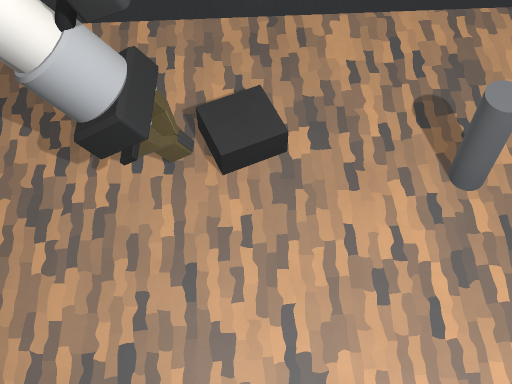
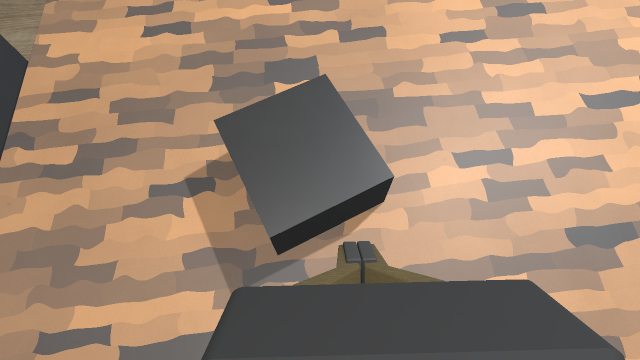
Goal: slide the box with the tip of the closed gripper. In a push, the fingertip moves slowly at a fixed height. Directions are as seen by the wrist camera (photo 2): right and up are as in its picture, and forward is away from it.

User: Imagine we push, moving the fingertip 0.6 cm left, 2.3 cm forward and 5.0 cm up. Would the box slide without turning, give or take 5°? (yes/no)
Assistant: no

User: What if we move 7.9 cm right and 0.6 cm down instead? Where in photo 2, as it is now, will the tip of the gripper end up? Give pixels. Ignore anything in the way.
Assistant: (547, 286)
